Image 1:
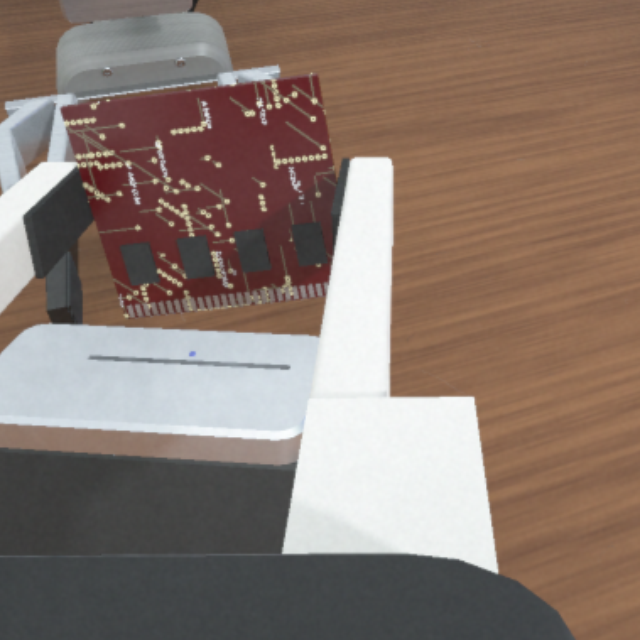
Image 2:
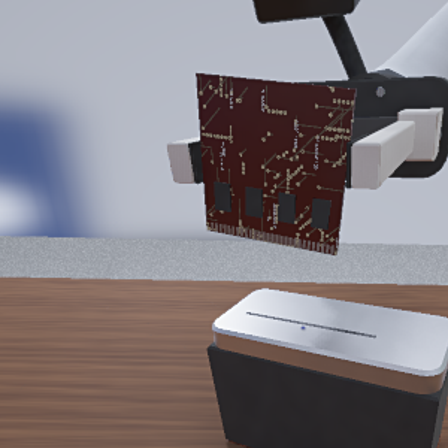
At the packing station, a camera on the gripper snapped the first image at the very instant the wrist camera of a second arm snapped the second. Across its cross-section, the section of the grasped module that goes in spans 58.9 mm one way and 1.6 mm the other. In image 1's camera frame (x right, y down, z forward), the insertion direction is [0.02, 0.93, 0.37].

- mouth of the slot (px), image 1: [187, 362]
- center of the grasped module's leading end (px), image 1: [240, 305]
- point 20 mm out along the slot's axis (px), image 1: [179, 301]
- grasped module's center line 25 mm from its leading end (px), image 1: [218, 216]
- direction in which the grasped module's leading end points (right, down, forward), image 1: [0.13, 0.92, 0.37]
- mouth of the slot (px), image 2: [307, 324]
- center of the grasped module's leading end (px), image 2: [269, 242]
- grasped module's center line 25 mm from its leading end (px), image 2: [271, 178]
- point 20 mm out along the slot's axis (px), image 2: [304, 278]
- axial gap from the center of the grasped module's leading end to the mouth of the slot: 28.1 mm
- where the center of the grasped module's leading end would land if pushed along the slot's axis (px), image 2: [275, 303]
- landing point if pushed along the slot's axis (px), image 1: [250, 396]

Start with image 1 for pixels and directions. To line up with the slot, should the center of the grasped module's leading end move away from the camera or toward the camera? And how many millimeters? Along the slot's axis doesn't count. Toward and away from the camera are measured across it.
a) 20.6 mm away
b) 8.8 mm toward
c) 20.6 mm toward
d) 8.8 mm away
a

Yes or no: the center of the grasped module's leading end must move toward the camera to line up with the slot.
no

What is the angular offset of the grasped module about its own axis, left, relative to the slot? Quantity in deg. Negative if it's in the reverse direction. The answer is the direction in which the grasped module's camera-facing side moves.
-6

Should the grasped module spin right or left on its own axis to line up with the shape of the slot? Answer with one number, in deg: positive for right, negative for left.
-6

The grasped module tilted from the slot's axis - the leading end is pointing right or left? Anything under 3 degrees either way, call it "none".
right

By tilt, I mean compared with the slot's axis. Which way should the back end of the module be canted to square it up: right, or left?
It should be canted right.

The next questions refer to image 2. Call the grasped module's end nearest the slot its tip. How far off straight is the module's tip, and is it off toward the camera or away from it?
2°, away from the camera

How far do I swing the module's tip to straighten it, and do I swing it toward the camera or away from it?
2°, toward the camera
